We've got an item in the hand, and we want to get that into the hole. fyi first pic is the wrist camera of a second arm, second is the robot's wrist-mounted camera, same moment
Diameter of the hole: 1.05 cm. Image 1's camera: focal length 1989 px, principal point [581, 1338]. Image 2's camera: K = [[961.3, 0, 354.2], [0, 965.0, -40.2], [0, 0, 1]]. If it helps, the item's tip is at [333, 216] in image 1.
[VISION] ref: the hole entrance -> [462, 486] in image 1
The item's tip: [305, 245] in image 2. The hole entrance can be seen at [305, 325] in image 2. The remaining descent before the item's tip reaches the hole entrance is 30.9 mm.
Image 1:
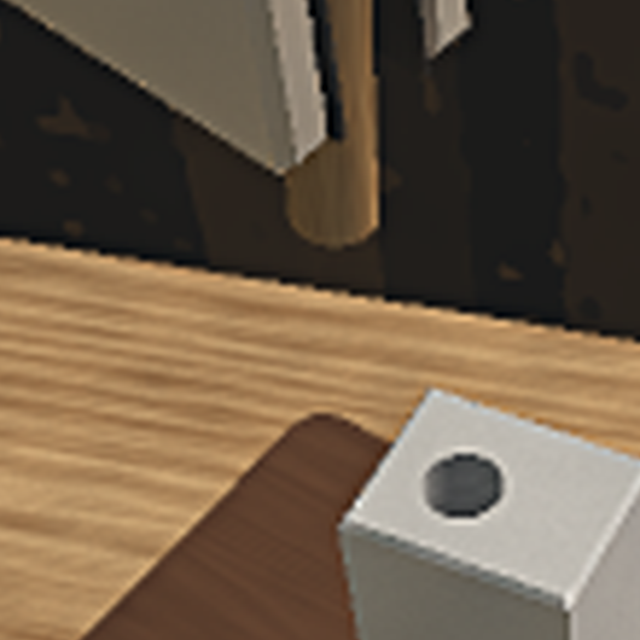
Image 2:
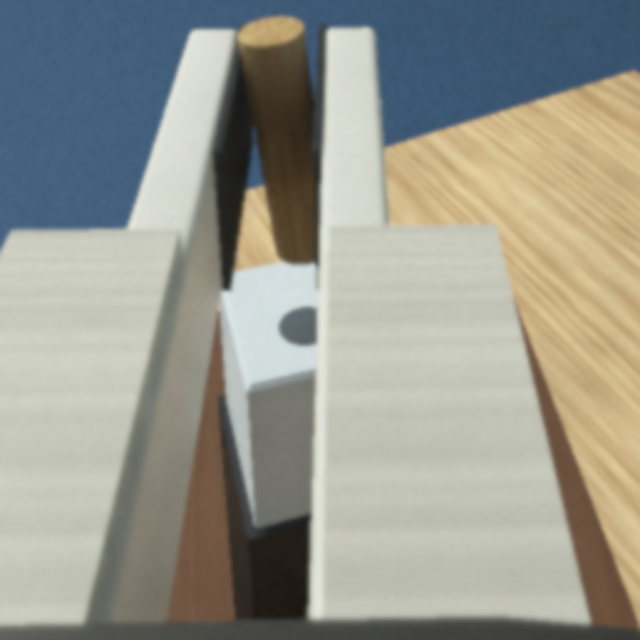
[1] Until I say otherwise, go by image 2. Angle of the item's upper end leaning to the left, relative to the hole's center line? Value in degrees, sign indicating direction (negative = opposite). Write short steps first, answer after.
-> Leading end at [305, 245]
30 mm back along its center line: [279, 85]
If it were straight, that would be at [300, 86]
The difference has a component of 21.0 px to the left
At about 6.49 px/mm, that's 21.0 / 6.49 = 3.2 mm
Its upper end leans asin(3.2 / 30) = 6° that way, so its leading end points to the right
Answer: +6
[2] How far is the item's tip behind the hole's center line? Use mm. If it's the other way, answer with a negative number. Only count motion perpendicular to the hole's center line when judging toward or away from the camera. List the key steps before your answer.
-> Image 2: leading end at [305, 245], hole at [305, 325]
Image 1: leading end at [333, 216], hole at [462, 486]
Let g be the gap along the axis, d the offset away from image 2's camera, and s the offset to the right in image 2
s ≈ 0.4 mm
In image 2 it looks 12.4 mm out along the axis: 0.73 g + 0.68 d = 12.4
In image 1 it looks 29.1 mm out along the axis: 0.7 g - 0.5 d - 0.51 s = 29.1
Solving: g = 31.1 mm, d = -15.1 mm
Answer: -15.1
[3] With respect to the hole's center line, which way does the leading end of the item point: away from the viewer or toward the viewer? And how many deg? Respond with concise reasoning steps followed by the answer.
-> Leading end at [305, 245]
30 mm back along its center line: [279, 85]
If it were straight, that would be at [300, 86]
The difference has a component of 2.4 px away from the viewer
At about 3.22 px/mm, that's 2.4 / 3.22 = 0.7 mm
Its upper end leans asin(0.7 / 30) = 1° that way, so its leading end points toward the viewer
Answer: toward, 1 degree
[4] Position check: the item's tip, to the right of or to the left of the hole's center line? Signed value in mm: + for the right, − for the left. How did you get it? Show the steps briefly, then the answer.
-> Leading end at [305, 245], hole at [305, 325]
Gap along the axis ≈ 30.9 mm
Pushed straight in, it lands at [309, 387]
Its miss has a component of 2.4 px to the right
Scale that way ≈ 5.41 px/mm
Offset = 2.4 / 5.41 = 0.4 mm
Answer: +0.4
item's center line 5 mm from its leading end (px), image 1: [331, 174]
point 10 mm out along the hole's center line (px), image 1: [456, 422]
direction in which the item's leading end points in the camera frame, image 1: [-0.06, 0.43, 0.90]
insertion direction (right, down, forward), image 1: [0.03, 0.36, 0.93]
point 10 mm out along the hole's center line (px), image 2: [304, 284]
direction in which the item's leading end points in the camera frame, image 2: [0.12, 0.93, 0.36]
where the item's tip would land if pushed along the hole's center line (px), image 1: [368, 432]
